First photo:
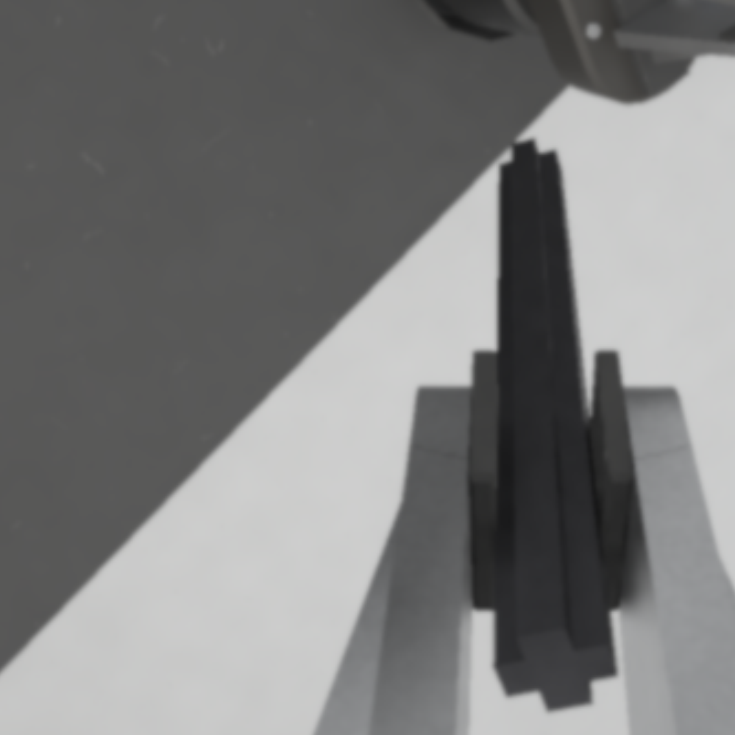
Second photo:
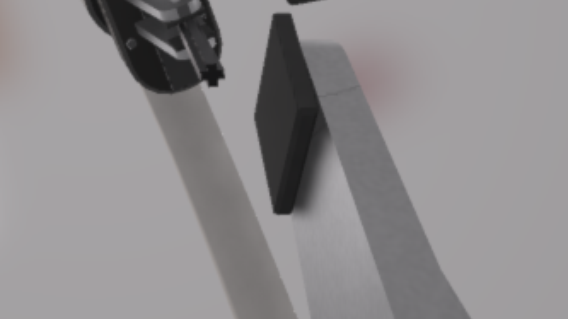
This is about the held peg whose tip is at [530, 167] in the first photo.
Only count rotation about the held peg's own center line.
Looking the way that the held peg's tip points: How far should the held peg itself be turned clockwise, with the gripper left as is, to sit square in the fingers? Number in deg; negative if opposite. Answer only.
16.0

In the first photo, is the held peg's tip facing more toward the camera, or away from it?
away

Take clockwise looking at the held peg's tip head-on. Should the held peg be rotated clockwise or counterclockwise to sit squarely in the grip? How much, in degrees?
counterclockwise, 16.0°

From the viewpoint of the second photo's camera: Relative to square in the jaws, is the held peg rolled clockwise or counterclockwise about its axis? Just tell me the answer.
clockwise
